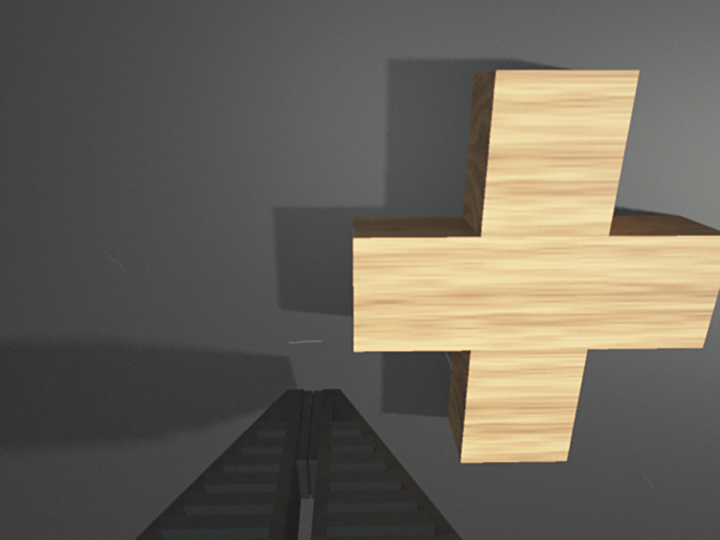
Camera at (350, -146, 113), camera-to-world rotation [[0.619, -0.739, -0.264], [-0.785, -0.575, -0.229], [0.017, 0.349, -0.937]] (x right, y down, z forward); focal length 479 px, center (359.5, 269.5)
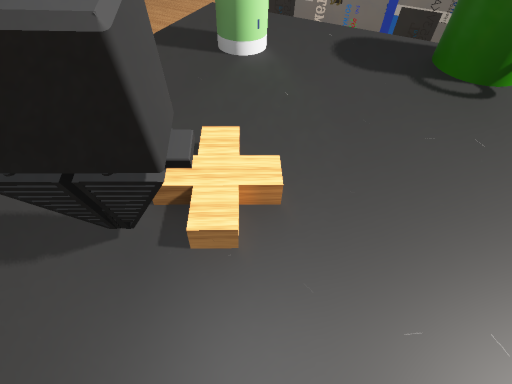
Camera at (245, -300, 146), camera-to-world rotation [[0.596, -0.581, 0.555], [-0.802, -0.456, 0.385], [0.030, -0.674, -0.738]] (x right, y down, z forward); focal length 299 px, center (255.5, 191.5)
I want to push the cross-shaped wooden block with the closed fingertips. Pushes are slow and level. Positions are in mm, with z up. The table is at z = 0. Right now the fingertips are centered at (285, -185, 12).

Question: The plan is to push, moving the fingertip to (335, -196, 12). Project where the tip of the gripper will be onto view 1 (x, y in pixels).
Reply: (482, 288)

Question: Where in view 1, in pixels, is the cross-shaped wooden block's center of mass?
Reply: (523, 280)

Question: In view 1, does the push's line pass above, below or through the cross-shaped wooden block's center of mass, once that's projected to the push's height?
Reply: Above it

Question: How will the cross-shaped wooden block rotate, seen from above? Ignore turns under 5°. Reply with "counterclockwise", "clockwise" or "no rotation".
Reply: clockwise
